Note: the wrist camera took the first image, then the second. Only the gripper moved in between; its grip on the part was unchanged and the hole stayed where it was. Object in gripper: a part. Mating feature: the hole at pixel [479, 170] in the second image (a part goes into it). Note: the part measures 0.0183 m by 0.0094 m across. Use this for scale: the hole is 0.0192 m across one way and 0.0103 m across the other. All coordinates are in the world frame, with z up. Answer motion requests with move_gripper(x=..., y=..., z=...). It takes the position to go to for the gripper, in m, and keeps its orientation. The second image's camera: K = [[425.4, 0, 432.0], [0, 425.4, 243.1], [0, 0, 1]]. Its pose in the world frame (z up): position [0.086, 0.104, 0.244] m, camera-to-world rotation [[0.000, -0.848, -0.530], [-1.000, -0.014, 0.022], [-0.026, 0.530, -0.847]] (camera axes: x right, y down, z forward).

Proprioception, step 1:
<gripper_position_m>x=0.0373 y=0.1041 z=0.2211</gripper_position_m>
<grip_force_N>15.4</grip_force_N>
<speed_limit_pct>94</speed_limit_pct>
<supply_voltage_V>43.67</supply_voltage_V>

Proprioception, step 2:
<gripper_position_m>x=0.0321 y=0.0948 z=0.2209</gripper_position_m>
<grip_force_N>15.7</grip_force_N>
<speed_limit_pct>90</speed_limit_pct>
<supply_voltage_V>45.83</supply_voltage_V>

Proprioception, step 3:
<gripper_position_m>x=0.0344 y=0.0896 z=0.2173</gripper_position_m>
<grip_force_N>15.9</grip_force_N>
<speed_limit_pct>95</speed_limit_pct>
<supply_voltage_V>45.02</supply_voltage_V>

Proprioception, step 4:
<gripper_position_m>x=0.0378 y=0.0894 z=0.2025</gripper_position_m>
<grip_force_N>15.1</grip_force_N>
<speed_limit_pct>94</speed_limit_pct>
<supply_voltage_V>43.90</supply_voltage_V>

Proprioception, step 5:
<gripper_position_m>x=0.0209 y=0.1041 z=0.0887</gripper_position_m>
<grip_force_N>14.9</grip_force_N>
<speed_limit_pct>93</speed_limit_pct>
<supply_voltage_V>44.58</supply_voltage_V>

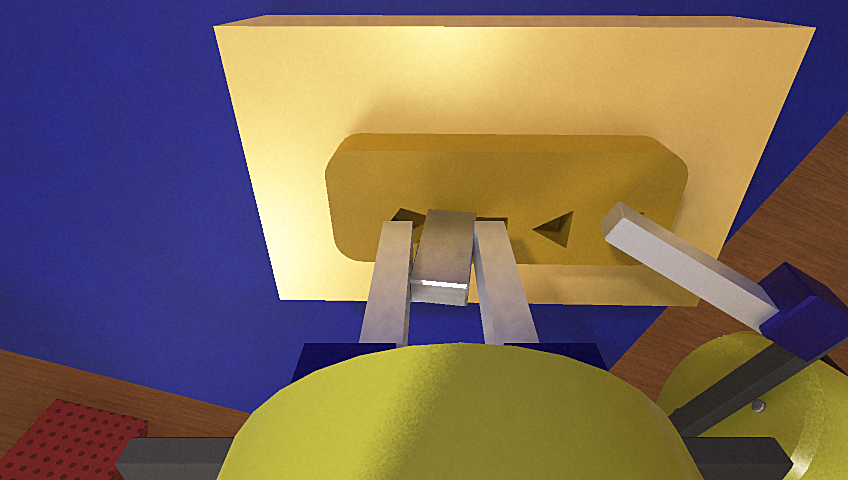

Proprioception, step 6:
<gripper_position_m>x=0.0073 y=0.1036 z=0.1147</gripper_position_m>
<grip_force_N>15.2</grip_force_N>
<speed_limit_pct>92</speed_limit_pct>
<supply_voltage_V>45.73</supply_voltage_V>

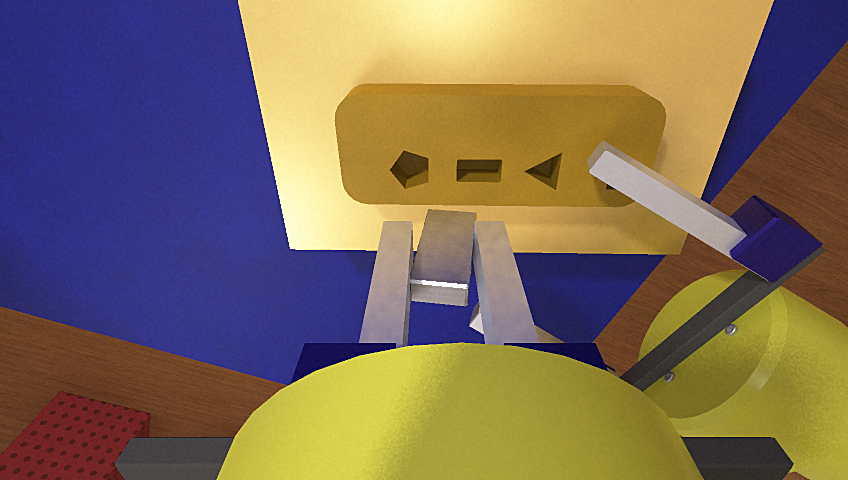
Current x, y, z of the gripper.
x=0.0073 y=0.1036 z=0.1147

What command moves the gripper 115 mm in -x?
move_gripper(x=-0.1077, y=0.1036, z=0.1147)

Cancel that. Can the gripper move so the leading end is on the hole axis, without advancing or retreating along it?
move_gripper(x=0.0151, y=0.0919, z=0.1147)

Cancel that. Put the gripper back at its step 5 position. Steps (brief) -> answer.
Now at x=0.0073 y=0.1036 z=0.1147
Move by x=0.0136 y=0.0005 z=-0.0260
x: 0.0073 + 0.0136 = 0.0209
y: 0.1036 + 0.0005 = 0.1041
z: 0.1147 - 0.0260 = 0.0887
=> move_gripper(x=0.0209, y=0.1041, z=0.0887)

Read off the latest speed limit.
92%
